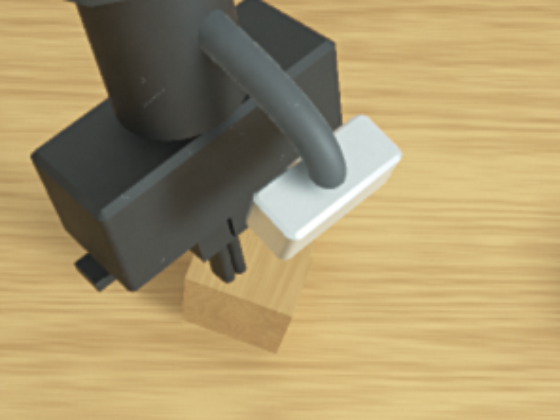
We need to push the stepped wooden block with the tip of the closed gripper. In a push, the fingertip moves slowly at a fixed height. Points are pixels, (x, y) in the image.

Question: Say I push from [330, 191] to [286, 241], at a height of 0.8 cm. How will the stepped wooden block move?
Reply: It slides along with almost no turn.
